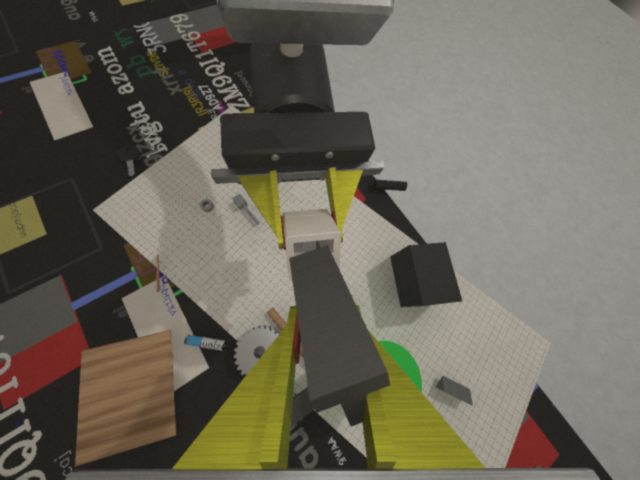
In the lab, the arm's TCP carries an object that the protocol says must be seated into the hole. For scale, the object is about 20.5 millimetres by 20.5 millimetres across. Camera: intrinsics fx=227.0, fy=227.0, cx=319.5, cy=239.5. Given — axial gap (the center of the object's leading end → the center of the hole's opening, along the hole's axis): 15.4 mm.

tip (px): (313, 267)
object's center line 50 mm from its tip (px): (339, 351)
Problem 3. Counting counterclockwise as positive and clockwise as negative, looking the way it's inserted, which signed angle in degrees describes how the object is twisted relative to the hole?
14°
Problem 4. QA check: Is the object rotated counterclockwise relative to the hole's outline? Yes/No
Yes
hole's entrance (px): (314, 257)
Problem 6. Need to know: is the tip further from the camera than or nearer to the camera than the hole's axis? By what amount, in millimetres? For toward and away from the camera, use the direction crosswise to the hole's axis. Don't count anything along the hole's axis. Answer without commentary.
nearer, 5 mm
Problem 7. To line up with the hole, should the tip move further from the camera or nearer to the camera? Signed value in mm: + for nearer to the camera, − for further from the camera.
-5
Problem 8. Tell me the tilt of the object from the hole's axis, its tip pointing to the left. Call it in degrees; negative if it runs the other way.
1
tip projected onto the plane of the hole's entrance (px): (309, 251)
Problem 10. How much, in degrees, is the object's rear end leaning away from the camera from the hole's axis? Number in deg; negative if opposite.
-2
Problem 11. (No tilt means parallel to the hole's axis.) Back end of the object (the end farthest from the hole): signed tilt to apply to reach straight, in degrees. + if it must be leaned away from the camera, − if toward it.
2°
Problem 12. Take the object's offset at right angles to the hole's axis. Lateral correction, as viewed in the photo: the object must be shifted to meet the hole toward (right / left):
Right
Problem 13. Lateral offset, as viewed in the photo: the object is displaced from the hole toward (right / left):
Left
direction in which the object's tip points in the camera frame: [-0.19, -0.45, 0.87]
